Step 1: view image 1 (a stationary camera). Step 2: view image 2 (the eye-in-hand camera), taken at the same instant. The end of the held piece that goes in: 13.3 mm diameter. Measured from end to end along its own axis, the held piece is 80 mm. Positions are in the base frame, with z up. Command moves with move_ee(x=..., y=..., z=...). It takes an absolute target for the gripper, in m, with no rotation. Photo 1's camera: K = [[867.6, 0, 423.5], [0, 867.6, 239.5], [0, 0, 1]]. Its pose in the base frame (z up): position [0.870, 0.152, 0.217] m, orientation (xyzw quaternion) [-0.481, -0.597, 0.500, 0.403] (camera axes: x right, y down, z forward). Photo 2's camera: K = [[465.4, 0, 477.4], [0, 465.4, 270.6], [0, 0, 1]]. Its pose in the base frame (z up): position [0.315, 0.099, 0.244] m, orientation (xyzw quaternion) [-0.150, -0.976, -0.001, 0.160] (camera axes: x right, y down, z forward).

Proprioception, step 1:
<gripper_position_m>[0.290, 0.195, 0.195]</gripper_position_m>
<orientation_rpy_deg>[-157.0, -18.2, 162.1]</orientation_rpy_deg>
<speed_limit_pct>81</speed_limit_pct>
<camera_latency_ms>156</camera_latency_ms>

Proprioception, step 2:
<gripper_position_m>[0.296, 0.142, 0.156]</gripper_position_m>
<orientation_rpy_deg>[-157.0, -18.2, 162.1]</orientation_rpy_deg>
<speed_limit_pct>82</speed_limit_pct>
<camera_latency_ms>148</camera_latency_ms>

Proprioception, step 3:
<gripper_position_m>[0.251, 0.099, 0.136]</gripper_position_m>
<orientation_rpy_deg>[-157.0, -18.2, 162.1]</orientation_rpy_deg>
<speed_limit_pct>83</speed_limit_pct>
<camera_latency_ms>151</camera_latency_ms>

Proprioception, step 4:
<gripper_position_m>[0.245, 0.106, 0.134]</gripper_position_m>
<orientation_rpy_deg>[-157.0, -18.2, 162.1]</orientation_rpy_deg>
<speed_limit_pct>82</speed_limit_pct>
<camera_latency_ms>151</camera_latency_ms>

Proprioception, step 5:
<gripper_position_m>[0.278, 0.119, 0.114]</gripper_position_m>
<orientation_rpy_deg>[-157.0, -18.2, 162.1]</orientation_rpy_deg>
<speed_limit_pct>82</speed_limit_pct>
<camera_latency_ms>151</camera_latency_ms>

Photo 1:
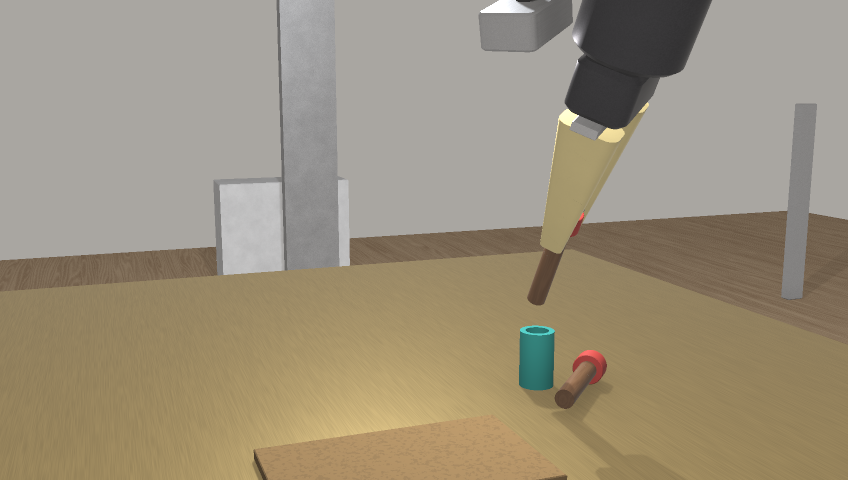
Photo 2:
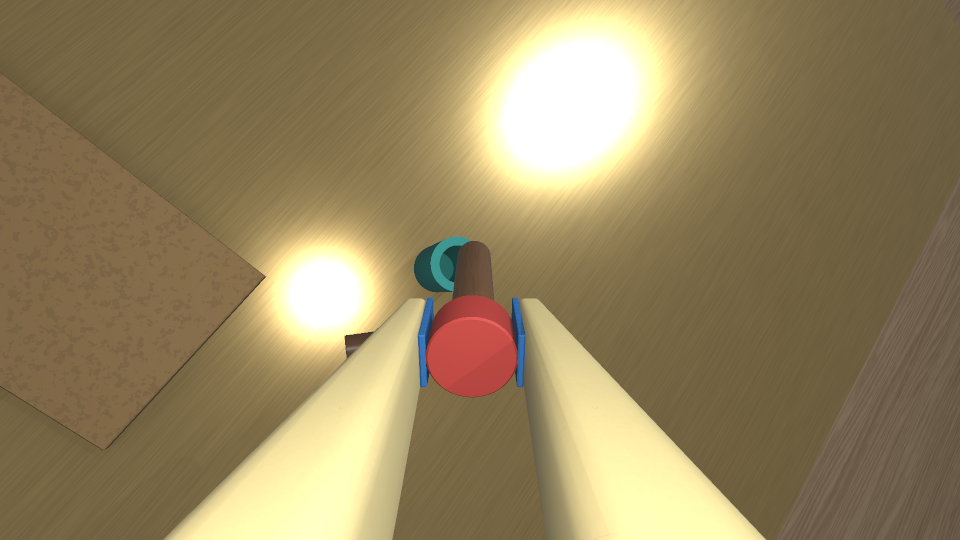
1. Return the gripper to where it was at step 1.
move_ee(x=0.290, y=0.195, z=0.195)

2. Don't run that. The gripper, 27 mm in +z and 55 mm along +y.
move_ee(x=0.278, y=0.174, z=0.141)
